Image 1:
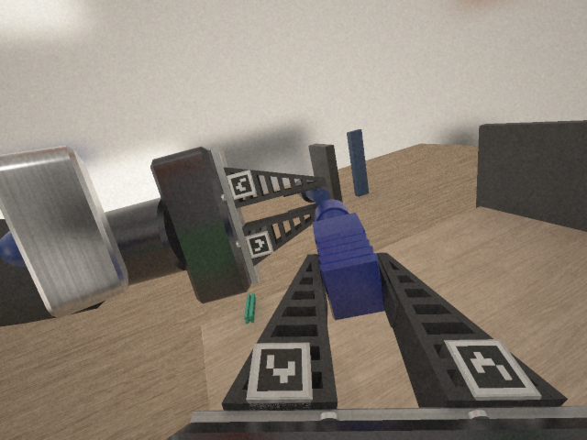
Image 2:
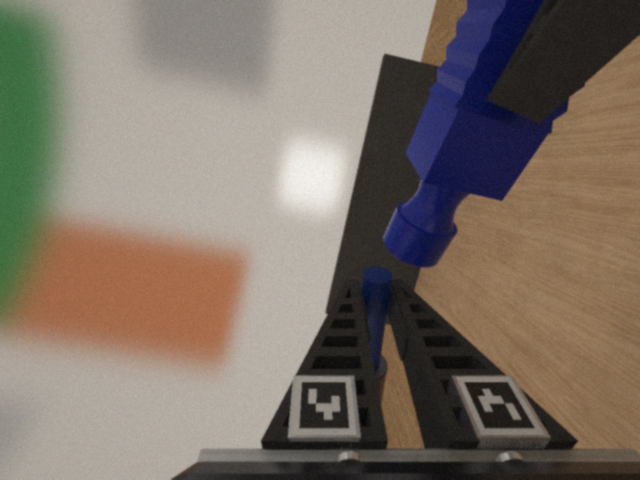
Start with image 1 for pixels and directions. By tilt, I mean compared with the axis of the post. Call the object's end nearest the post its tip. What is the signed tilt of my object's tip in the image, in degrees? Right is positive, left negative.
4°

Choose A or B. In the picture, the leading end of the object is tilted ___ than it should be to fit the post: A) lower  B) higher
B

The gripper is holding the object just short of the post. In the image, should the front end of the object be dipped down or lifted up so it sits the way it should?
down

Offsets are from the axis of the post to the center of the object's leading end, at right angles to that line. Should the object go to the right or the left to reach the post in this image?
The left

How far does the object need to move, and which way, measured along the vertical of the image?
11.3 mm toward the top

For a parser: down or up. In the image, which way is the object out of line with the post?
down
